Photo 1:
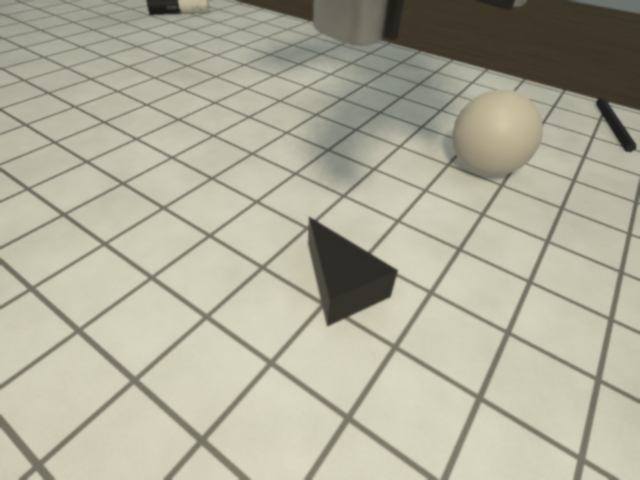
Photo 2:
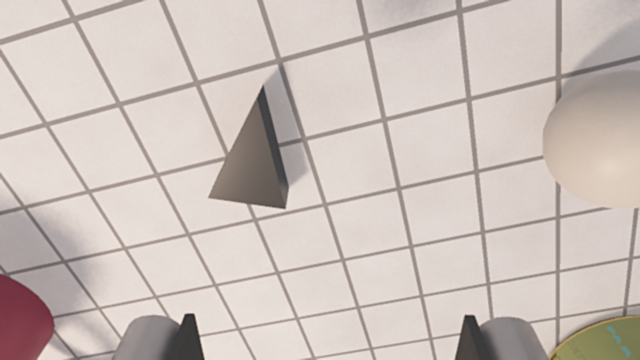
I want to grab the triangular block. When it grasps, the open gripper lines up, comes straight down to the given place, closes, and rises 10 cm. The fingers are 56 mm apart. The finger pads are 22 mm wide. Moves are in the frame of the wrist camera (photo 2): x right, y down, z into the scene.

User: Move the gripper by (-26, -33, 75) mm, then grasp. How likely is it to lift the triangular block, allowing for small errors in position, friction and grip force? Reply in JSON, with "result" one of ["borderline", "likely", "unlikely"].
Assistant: {"result": "unlikely"}
